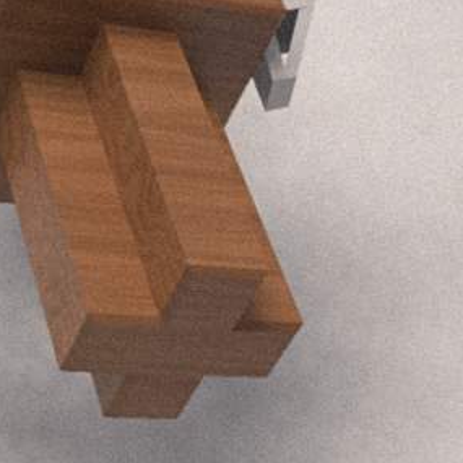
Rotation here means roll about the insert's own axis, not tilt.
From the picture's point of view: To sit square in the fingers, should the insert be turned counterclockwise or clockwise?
counterclockwise
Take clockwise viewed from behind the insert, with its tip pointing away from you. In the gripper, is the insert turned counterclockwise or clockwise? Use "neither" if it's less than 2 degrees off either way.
counterclockwise
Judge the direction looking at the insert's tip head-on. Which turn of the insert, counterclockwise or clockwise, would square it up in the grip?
counterclockwise
